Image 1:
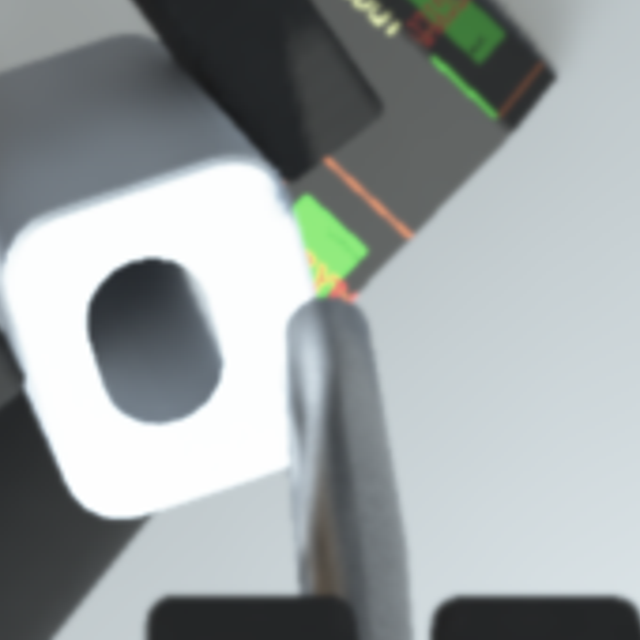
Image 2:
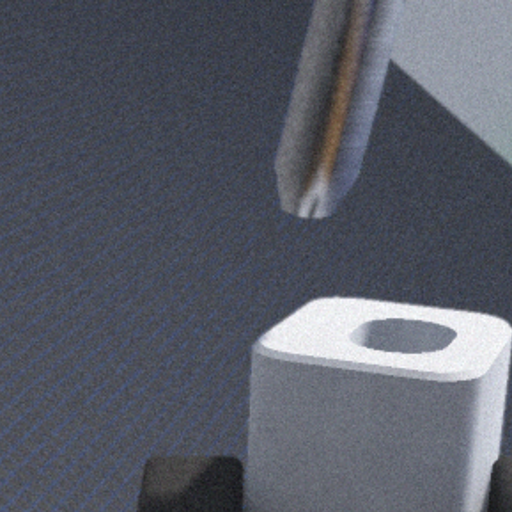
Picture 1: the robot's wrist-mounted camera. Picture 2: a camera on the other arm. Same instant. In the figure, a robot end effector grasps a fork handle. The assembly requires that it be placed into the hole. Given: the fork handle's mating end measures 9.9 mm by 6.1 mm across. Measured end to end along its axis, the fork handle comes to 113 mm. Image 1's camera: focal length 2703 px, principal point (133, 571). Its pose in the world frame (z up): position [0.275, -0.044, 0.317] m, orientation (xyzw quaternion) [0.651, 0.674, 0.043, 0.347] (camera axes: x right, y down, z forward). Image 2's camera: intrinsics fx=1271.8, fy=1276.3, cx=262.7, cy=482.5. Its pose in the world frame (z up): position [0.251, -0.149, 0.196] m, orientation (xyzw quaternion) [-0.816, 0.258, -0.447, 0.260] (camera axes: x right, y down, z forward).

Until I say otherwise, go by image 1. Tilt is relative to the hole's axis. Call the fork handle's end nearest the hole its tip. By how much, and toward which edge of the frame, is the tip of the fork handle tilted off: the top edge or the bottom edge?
2.9° toward the top edge
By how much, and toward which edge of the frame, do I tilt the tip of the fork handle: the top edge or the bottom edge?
2.9° toward the bottom edge
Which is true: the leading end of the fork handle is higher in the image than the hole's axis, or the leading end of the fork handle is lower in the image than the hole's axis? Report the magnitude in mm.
higher, 3.2 mm
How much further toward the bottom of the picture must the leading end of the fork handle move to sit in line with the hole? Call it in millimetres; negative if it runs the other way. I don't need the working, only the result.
3.2
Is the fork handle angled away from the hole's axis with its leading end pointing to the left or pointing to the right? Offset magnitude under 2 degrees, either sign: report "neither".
right
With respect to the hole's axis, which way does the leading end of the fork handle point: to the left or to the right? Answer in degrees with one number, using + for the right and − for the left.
11.5
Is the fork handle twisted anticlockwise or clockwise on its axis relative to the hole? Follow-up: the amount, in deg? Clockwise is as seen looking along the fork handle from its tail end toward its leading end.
clockwise, 15.2 degrees
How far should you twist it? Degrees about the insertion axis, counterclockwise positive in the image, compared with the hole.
+15.2
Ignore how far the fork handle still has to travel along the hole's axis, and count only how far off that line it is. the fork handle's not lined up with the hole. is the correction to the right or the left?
to the left
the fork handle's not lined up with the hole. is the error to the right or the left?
to the right
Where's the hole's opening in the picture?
(155, 342)
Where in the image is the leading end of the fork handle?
(322, 340)
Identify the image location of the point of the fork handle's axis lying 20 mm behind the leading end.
(337, 457)
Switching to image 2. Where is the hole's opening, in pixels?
(403, 335)
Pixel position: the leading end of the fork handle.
(305, 210)
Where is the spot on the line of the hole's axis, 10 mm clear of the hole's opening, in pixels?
(412, 230)
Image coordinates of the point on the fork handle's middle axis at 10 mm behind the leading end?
(333, 105)
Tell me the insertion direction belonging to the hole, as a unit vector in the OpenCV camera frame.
[-0.04, 0.93, 0.36]
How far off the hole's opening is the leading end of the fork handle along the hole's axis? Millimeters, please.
10.9 mm
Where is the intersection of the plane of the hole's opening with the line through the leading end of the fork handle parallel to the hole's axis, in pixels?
(299, 323)
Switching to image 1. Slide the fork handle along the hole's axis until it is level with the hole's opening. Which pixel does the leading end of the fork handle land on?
(286, 293)
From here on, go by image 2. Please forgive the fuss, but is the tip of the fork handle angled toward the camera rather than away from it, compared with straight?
No
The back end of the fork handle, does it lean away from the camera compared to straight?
No
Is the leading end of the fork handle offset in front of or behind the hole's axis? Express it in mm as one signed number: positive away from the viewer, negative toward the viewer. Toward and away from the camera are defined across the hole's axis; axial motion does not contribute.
2.2
